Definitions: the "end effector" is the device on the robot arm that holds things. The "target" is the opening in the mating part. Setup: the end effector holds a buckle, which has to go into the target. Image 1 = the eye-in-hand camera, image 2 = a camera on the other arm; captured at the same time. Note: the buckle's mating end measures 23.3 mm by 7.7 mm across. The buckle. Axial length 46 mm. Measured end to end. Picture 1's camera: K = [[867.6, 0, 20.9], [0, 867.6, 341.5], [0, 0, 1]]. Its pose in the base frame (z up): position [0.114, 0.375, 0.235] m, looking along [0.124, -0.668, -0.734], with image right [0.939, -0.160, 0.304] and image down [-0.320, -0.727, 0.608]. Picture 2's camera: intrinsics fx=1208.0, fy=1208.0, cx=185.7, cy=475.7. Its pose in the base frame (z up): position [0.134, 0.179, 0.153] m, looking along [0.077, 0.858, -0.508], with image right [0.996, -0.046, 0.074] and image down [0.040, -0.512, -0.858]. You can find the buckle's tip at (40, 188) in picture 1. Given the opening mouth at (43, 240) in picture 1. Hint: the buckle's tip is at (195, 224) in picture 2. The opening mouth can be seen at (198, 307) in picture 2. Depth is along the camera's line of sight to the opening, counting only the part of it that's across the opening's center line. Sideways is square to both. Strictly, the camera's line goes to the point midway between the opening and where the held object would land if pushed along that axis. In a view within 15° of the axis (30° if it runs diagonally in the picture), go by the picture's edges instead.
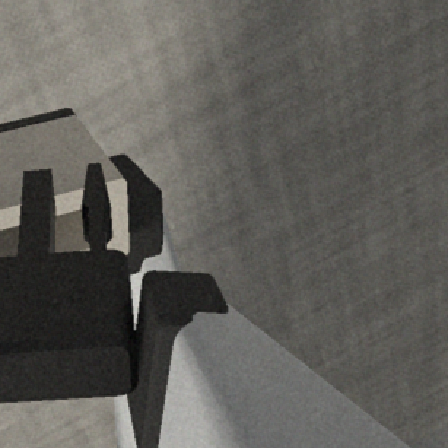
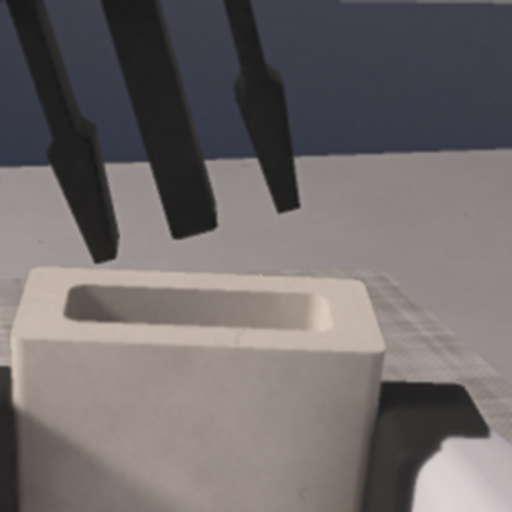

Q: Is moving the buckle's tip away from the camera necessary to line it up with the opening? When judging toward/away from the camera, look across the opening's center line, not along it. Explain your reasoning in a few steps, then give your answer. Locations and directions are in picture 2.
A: Picture 2: tip at (195, 224), opening at (198, 307)
Picture 1: tip at (40, 188), opening at (43, 240)
Let g be the gap along the axis, d the offset away from picture 2's camera, and s the offset to the right in picture 2
s ≈ -0.6 mm
In picture 2 it looks 8.2 mm out along the axis: 0.92 g + 0.39 d = 8.2
In picture 1 it looks -7.8 mm out along the axis: 0.6 g - 0.75 d + 0.26 s = -7.8
Solving: g = 3.4 mm, d = 12.9 mm
=> No

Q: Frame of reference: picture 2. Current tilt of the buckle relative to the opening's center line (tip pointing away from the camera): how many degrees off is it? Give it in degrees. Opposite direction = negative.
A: 0

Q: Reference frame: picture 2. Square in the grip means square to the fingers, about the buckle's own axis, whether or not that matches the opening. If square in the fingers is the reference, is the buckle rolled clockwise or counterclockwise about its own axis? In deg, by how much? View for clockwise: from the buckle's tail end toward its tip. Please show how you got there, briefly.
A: Across its tip, its midline runs from (96, 252) to (297, 196)
Square in the fingers, that would run from (99, 245) to (297, 202)
So it's rolled about 10° counterclockwise
=> 10° counterclockwise

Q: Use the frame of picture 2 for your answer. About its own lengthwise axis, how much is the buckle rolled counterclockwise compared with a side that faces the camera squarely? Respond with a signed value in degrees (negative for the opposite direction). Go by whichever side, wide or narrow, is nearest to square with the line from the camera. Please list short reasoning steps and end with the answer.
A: Across its tip, its midline runs from (96, 252) to (297, 196)
Square to the camera, that would run from (96, 254) to (296, 194)
So it's rolled about 4° clockwise
=> -4

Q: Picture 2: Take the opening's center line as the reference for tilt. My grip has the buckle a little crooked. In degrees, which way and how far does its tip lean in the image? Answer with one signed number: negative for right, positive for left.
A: -18°

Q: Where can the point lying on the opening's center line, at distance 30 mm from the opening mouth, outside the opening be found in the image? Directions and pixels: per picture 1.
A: (99, 342)

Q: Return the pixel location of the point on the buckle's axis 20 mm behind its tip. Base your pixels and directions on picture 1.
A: (36, 258)

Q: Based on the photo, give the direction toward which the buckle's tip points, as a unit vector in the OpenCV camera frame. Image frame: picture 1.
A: [0.04, -0.66, 0.75]

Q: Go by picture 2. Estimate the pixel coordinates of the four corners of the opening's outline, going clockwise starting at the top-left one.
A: (69, 283), (325, 294), (335, 331), (61, 321)

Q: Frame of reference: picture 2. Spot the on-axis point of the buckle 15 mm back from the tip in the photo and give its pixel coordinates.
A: (153, 76)

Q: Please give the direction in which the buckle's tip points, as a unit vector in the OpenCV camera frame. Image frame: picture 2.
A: [0.27, 0.83, 0.48]

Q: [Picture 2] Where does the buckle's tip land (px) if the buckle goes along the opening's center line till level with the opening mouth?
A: (194, 257)

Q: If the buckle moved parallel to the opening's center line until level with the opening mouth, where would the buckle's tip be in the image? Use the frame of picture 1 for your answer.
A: (34, 178)
